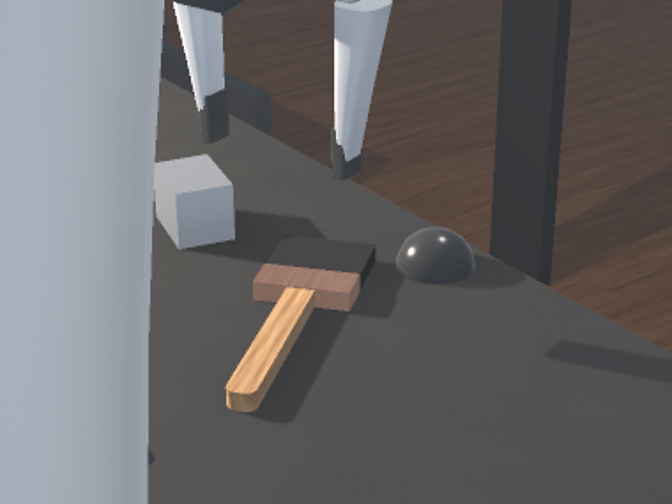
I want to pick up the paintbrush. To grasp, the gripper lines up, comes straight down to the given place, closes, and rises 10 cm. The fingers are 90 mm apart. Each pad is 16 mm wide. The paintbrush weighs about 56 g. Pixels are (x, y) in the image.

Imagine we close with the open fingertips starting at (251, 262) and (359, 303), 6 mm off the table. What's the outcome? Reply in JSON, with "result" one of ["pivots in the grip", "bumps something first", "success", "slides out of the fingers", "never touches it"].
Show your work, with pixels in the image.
Way in: clear.
The fingers overlap it by 7 mm from their tips.
Width at the pads: 74 mm
Once gripped, the pads press on it about 10° from head-on.
Weight: about 56 g
Center of mass: (300, 296), 19 mm horizontally from the middle of where it's gripped
The pads can hold that.
Answer: {"result": "success"}
